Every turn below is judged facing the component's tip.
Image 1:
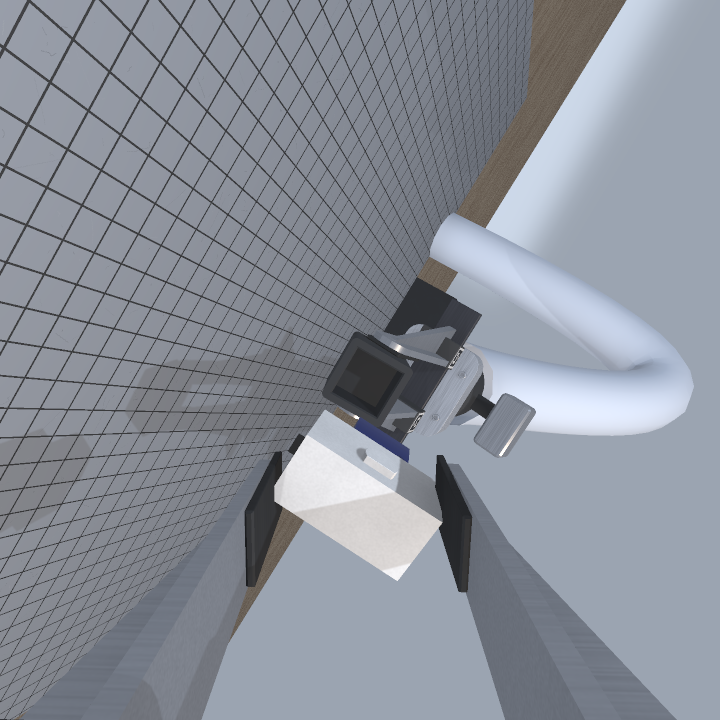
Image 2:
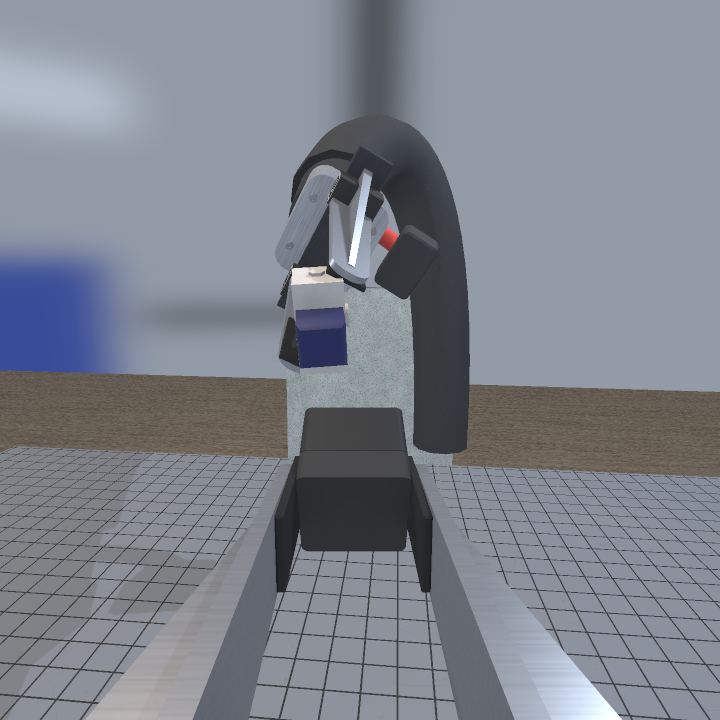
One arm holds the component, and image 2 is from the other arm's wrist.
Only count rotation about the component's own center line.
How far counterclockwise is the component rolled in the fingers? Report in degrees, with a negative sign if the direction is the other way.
31
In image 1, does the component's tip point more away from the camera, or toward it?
away
